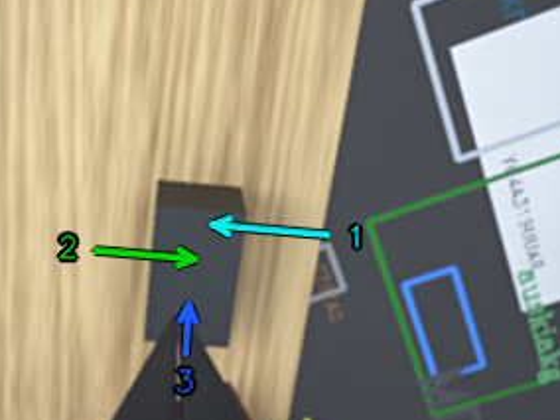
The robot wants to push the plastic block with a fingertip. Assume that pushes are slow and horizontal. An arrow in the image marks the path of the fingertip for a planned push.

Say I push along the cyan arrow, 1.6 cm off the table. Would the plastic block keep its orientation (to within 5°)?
No.
